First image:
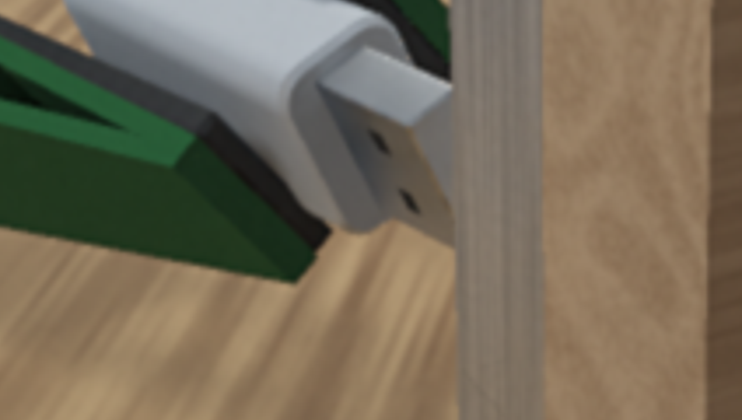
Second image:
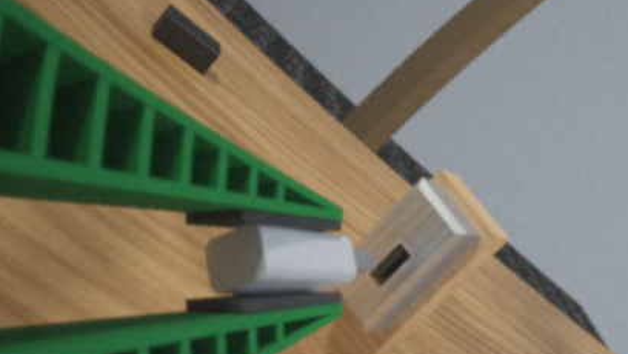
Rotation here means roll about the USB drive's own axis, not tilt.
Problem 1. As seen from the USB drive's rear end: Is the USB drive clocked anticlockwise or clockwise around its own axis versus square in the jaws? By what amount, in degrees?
15° anticlockwise
